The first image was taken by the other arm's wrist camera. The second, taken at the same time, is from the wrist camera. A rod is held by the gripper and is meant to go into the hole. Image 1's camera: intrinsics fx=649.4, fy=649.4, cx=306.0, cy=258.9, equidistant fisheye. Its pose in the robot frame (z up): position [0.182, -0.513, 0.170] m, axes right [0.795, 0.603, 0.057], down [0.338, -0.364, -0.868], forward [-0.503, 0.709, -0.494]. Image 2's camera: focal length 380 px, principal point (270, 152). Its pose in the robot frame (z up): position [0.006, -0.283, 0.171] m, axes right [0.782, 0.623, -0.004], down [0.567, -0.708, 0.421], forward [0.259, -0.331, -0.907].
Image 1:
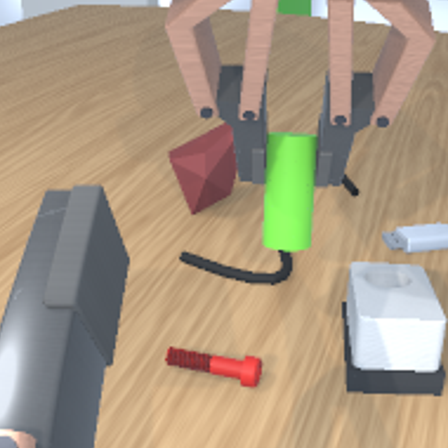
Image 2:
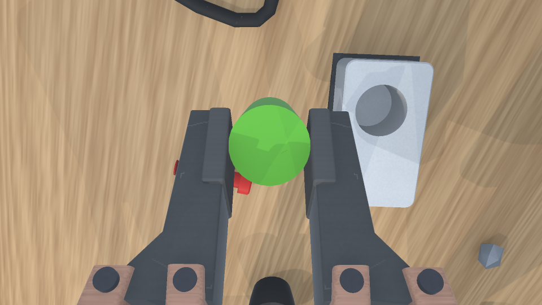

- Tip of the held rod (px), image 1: (286, 244)
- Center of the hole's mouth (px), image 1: (387, 278)
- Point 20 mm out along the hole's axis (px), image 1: (392, 235)
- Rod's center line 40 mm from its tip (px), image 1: (291, 149)
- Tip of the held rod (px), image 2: (269, 125)
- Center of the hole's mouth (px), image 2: (381, 110)
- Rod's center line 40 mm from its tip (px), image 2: (269, 142)
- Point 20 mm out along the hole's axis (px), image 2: (397, 120)
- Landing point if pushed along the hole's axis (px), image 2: (269, 117)
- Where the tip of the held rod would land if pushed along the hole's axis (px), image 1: (285, 276)
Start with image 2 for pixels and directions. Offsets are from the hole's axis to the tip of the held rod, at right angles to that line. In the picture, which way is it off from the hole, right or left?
left
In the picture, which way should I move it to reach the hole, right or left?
right
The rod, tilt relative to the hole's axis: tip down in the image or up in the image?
Down
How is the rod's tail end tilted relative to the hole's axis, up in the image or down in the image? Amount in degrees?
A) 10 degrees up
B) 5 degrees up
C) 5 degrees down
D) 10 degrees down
B
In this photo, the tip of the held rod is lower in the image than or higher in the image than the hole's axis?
Lower
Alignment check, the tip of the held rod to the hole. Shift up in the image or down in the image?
Up
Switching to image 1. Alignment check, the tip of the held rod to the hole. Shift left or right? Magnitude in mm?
Right, 44.3 mm
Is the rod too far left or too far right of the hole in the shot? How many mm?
Left, 44.3 mm
